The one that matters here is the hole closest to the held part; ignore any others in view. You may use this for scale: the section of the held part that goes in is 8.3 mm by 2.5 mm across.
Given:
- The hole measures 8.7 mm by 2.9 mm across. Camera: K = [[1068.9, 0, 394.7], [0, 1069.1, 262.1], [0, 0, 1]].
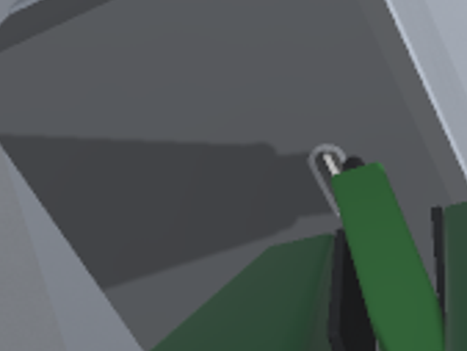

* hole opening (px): [338, 182]
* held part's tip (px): [359, 188]
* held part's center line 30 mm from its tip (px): [404, 318]
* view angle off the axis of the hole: 27°
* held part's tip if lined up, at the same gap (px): [337, 193]
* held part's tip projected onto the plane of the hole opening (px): [360, 177]

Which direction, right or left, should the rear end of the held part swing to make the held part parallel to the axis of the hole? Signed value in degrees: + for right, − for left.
-9

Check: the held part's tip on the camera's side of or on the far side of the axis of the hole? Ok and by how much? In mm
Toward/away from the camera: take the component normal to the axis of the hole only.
camera's side, 1 mm

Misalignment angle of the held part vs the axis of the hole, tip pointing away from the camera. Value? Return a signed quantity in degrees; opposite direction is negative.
5

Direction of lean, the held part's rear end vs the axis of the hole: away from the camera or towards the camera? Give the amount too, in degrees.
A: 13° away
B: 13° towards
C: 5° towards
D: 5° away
C

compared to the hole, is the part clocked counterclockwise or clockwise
clockwise

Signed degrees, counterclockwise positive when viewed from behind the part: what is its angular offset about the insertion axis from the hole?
-10
